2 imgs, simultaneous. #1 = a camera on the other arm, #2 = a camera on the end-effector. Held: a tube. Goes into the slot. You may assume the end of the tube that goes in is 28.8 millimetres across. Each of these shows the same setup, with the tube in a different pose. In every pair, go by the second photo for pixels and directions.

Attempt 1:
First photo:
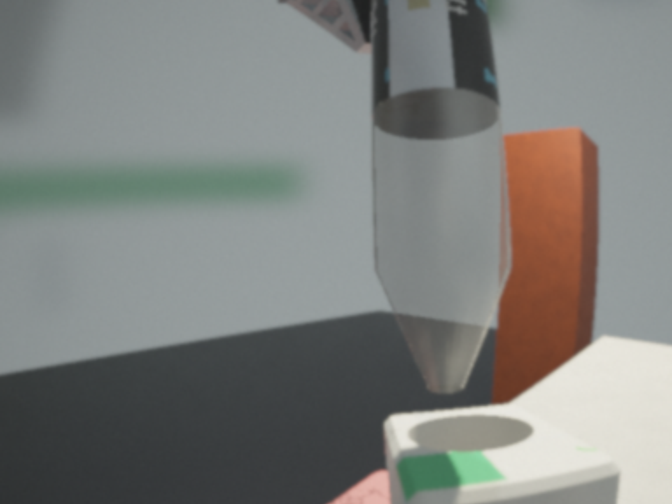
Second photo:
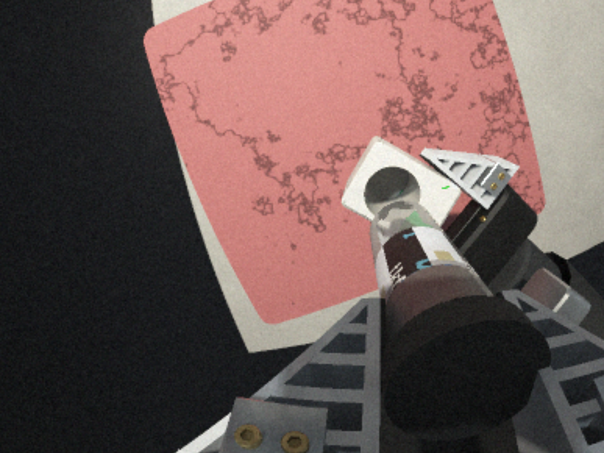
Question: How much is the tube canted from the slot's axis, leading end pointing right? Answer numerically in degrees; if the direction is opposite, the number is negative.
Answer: -3

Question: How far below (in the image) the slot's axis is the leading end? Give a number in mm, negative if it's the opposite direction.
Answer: +8.0

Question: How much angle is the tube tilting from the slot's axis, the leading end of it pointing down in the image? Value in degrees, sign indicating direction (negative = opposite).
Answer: -1

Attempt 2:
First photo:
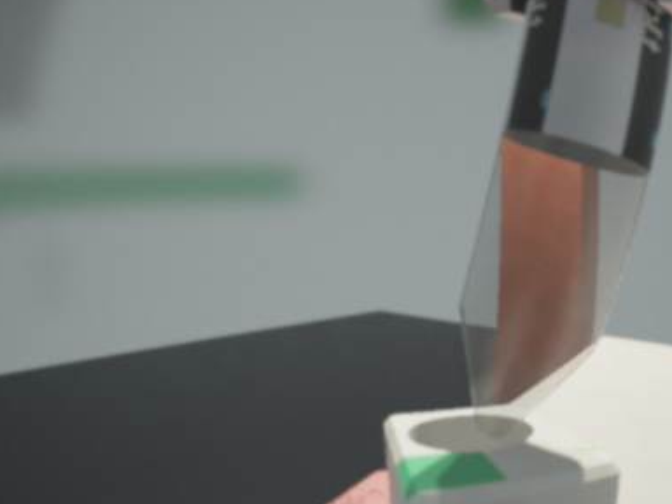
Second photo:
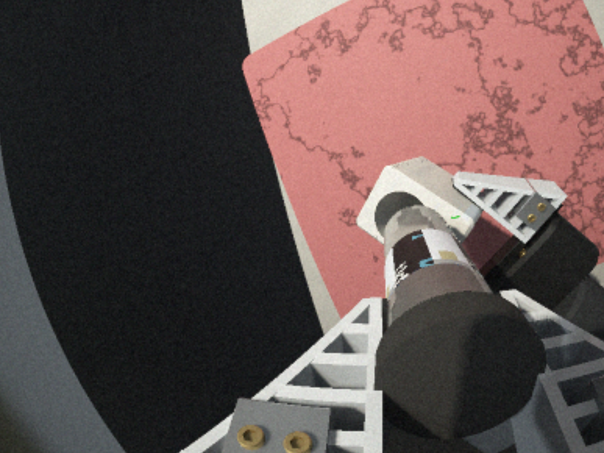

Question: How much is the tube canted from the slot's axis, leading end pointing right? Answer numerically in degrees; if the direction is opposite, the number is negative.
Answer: -25

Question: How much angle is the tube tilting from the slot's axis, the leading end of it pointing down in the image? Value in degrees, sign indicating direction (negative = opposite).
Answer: 0

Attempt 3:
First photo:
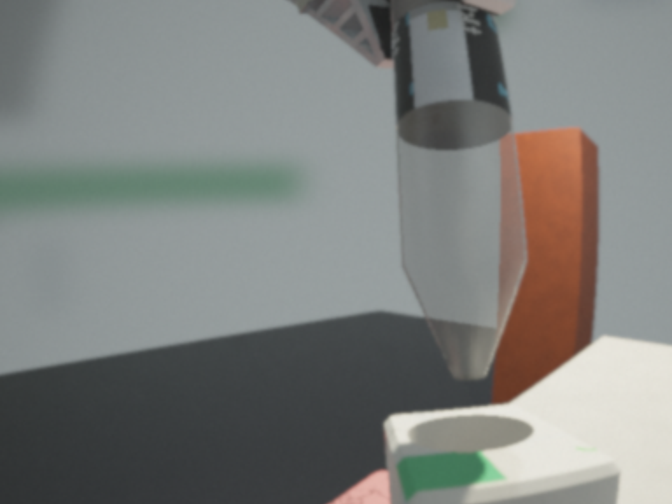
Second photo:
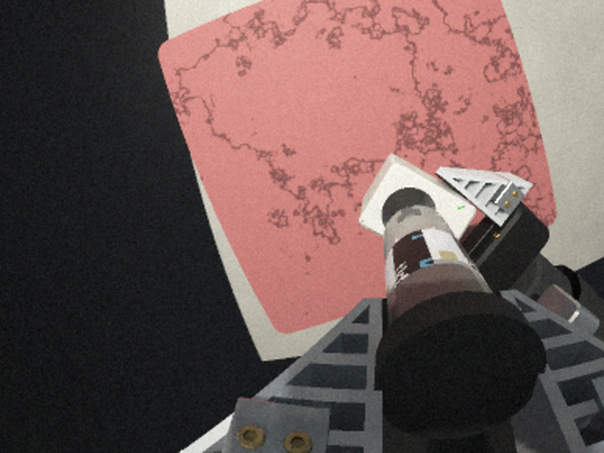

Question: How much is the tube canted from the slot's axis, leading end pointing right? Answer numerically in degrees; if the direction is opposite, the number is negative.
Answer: 0

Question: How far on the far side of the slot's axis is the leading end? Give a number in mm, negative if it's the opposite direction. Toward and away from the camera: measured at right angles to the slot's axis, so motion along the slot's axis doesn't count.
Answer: 0.0

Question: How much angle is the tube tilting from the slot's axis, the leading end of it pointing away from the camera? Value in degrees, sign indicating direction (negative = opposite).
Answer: 0

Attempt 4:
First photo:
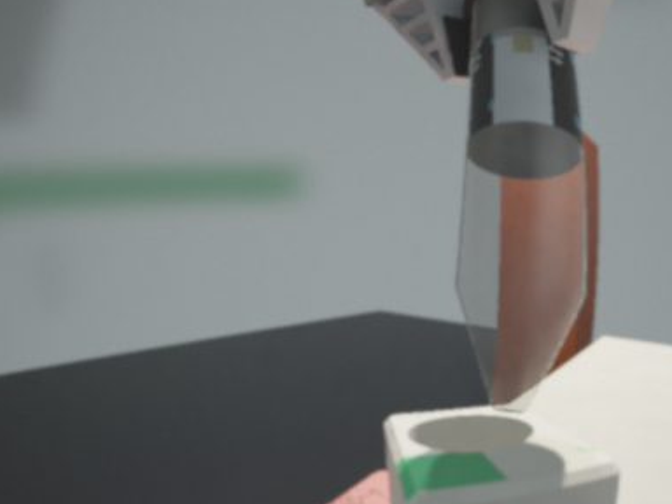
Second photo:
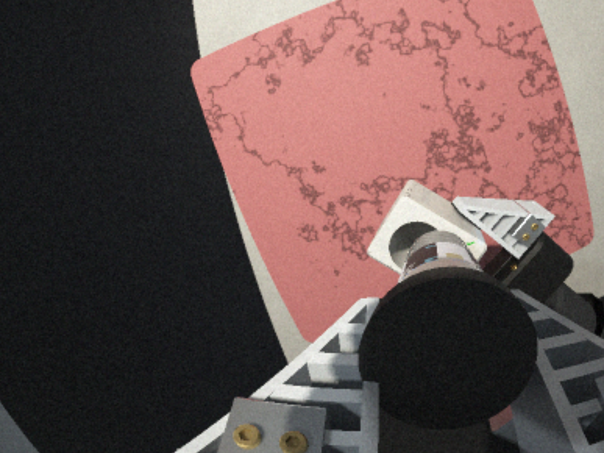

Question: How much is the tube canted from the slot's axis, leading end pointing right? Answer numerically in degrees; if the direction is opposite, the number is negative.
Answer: 0

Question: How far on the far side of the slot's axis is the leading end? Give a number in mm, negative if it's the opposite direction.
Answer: -1.0

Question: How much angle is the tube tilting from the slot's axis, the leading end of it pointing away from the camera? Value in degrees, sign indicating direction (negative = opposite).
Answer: +11

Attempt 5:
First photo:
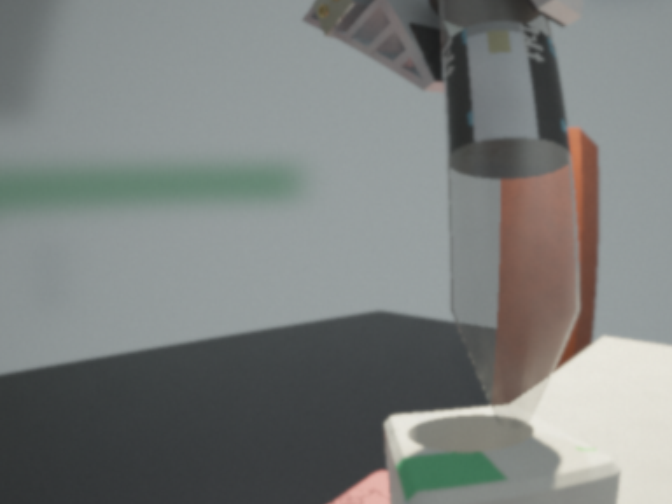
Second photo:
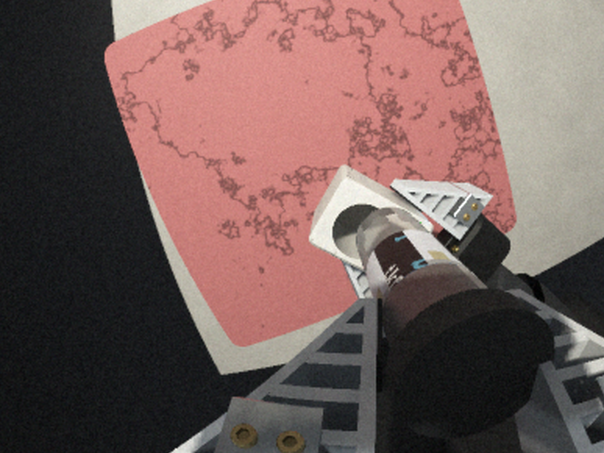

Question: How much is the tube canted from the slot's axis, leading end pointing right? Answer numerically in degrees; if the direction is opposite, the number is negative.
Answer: -2

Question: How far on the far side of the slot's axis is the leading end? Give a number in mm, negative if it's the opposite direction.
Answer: -2.6

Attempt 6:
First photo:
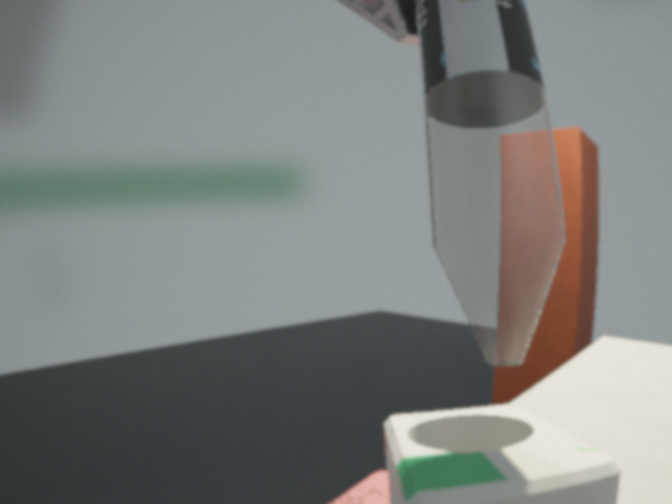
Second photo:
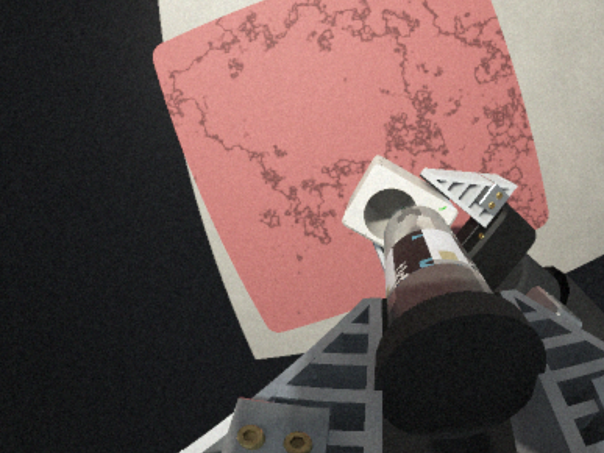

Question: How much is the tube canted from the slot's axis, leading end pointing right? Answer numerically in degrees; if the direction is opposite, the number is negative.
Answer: 0

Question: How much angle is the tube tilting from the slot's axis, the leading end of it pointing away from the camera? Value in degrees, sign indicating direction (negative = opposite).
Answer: 0
